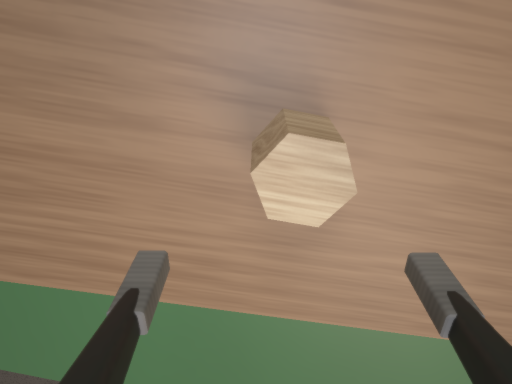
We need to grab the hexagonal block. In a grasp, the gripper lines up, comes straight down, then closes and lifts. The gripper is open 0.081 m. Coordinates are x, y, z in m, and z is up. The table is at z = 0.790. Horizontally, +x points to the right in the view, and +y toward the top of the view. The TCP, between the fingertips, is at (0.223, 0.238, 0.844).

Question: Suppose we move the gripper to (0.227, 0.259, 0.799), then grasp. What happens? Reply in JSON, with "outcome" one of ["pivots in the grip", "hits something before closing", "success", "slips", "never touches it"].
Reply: {"outcome": "success"}

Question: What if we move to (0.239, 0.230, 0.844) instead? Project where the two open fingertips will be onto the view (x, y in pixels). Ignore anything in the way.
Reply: (217, 279) and (446, 281)

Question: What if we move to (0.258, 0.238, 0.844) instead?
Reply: (273, 260) and (510, 262)

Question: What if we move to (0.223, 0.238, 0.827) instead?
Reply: (179, 231) and (388, 233)
